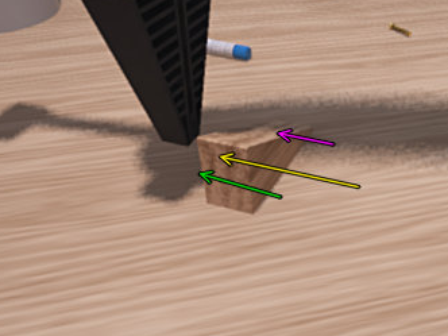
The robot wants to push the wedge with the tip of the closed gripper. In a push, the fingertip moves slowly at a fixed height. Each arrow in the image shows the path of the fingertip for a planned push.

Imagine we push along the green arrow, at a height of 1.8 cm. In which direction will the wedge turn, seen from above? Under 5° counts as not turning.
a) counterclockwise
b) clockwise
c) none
b
